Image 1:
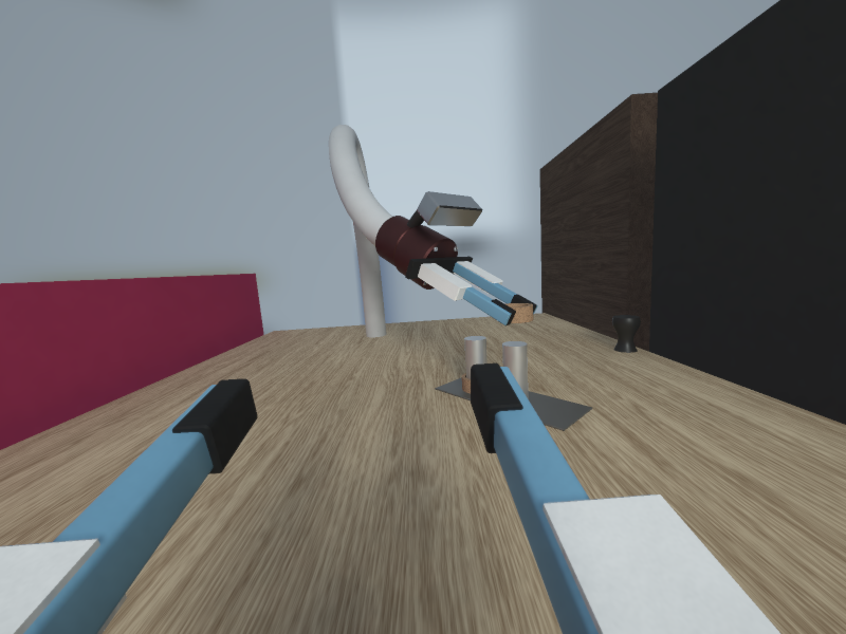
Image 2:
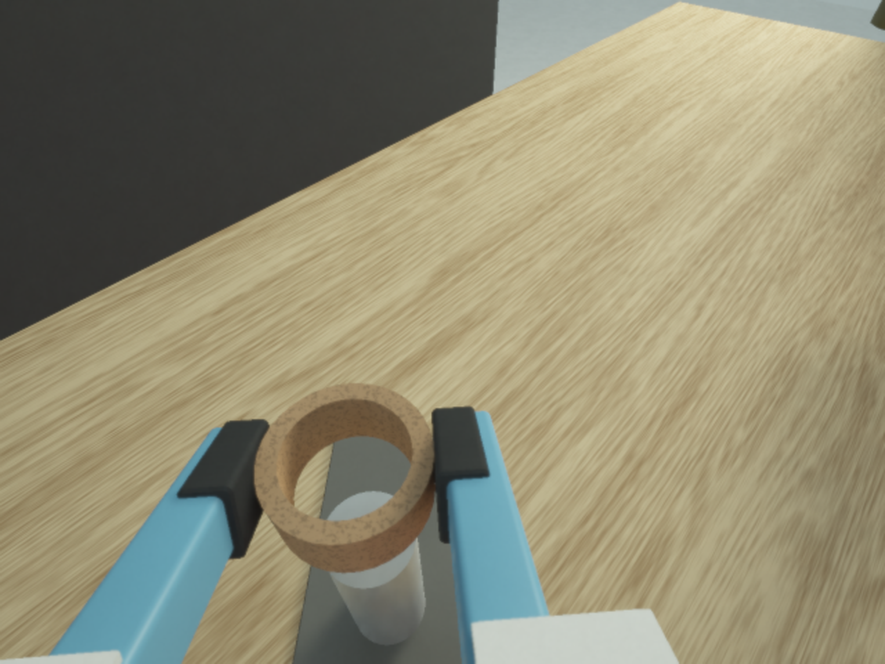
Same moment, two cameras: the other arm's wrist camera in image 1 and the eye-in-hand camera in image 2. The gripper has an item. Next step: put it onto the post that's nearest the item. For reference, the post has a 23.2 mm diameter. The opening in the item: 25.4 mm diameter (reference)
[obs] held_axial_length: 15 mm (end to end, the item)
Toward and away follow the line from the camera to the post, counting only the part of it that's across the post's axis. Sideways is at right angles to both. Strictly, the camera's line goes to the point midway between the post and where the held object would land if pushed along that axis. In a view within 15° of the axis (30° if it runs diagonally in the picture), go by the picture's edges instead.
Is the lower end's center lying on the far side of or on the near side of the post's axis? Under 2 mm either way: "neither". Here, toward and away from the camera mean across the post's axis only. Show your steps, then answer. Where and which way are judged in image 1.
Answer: Image 1: lower end at (515, 320), post at (514, 343)
Image 2: lower end at (355, 489), post at (368, 536)
Let g be the gap along the axis, d the offset away from image 1's camera, and s the offset to the right in image 1
s ≈ 1.0 mm
In image 1 it looks 22.5 mm out along the axis: 0.97 g + 0.23 d = 22.5
In image 2 it looks 0.4 mm across the axis (right is positive): -0.99 d - 0.17 s = 0.4
Solving: g = 23.3 mm, d = -0.6 mm
Answer: neither
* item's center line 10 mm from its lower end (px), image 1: (514, 310)
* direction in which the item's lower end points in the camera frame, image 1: [0.07, 0.99, 0.15]
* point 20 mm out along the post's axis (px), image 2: (357, 500)
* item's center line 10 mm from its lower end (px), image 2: (348, 466)
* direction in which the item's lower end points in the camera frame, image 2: [0.01, 0.68, 0.73]
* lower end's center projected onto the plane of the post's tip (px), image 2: (368, 532)
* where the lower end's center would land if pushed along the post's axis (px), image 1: (515, 343)
